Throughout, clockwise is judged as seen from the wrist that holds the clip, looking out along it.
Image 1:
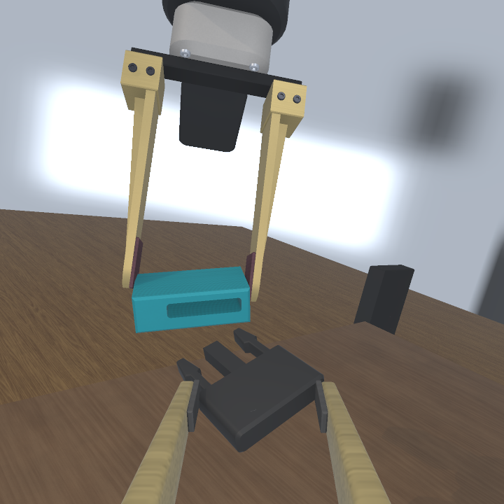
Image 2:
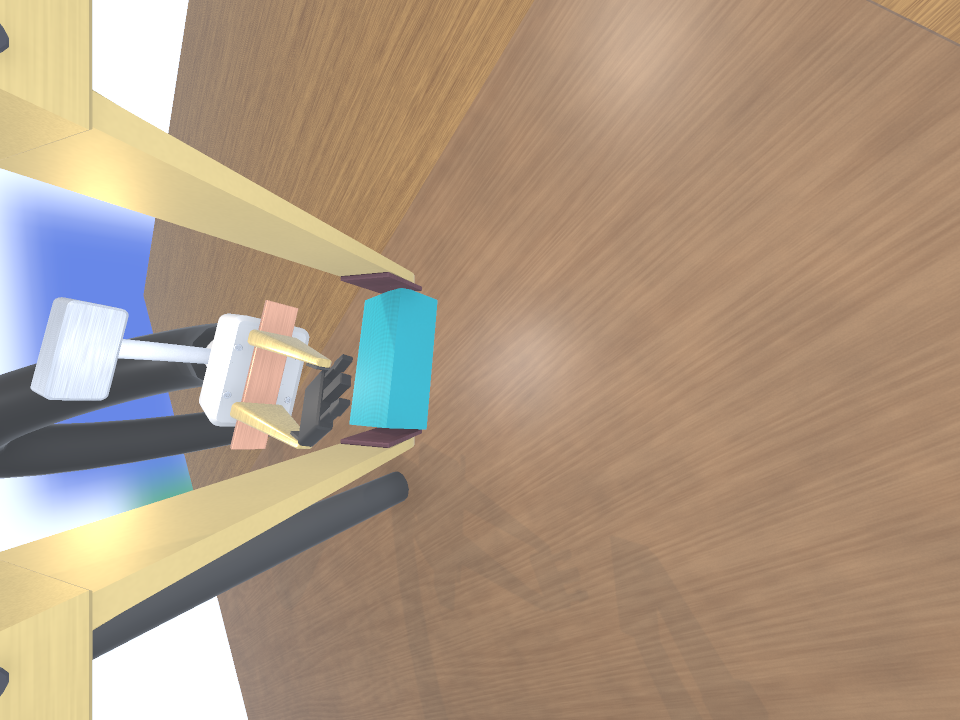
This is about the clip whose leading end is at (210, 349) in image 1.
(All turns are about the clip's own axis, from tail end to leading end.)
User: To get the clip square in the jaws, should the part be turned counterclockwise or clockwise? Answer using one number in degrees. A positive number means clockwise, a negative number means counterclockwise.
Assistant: 9

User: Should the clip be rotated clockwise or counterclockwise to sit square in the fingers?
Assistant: clockwise
